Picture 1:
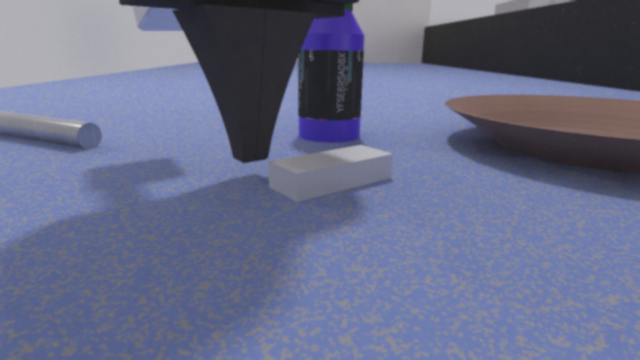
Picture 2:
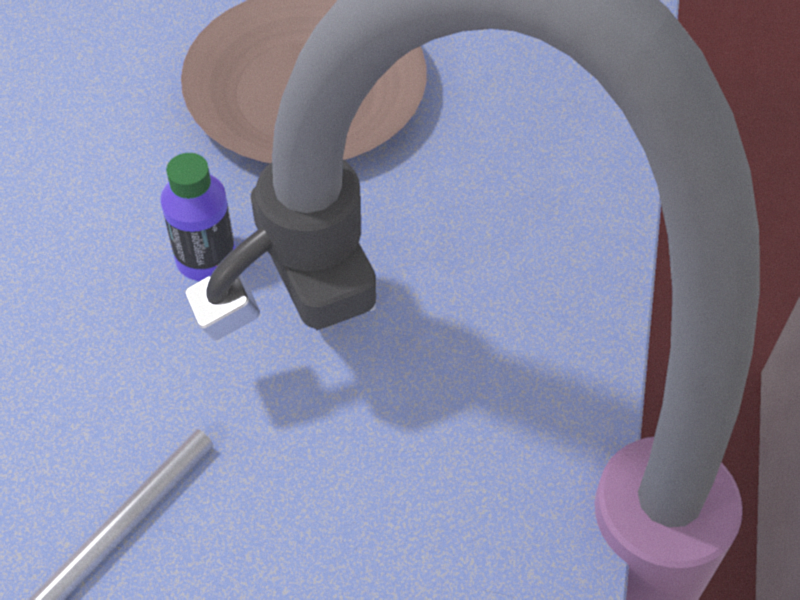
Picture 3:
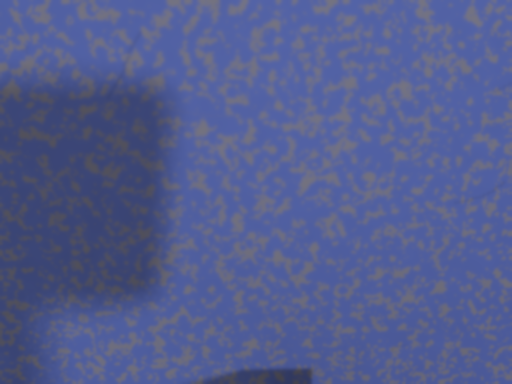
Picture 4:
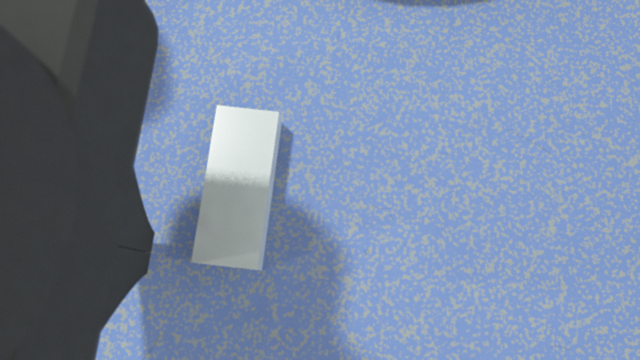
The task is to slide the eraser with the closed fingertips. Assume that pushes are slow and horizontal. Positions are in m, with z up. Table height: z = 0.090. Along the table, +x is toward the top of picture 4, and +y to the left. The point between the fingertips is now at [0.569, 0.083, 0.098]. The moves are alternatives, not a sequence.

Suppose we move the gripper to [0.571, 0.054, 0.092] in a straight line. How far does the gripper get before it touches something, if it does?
About 0.015 m

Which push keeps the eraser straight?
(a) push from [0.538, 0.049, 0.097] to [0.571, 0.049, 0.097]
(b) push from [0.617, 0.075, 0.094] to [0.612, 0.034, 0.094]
(a)

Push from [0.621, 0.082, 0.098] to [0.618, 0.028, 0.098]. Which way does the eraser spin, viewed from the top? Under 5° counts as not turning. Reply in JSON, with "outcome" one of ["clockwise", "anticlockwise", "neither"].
{"outcome": "clockwise"}

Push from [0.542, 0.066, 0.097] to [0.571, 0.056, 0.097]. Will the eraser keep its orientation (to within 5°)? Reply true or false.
true

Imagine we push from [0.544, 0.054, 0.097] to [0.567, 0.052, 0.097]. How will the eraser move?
It slides along with almost no turn.

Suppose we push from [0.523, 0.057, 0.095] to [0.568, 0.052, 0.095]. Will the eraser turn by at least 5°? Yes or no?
No

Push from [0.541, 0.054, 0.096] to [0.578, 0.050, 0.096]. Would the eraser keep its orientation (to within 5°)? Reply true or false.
true

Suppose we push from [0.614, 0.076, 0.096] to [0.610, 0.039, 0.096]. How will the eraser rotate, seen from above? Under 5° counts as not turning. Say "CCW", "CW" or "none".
CW
